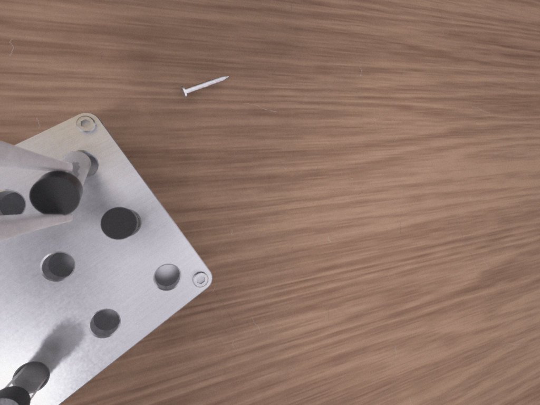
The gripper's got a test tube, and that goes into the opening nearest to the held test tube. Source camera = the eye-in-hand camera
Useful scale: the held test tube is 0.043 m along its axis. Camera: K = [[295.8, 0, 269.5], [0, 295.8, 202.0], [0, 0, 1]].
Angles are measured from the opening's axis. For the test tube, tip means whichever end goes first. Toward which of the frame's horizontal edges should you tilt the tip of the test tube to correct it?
Toward the bottom edge
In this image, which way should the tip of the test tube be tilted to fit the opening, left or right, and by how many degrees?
Right, 5.7 degrees
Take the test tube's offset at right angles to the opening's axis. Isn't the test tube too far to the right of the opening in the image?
No
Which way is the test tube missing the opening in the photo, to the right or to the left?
It's missing it to the left.
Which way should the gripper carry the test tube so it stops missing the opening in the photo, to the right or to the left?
It should carry it to the right.
